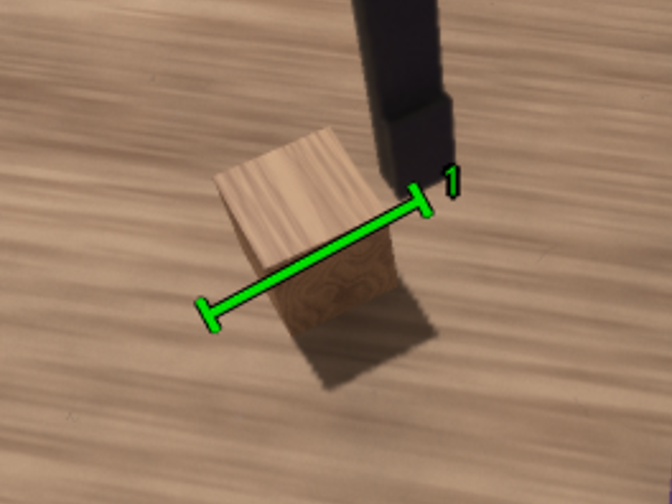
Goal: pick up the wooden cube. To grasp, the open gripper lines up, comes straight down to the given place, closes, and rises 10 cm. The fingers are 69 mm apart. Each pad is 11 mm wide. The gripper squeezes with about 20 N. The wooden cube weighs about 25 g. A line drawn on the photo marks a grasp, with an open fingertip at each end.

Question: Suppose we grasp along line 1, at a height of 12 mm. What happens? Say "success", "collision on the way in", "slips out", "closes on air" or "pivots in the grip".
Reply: success
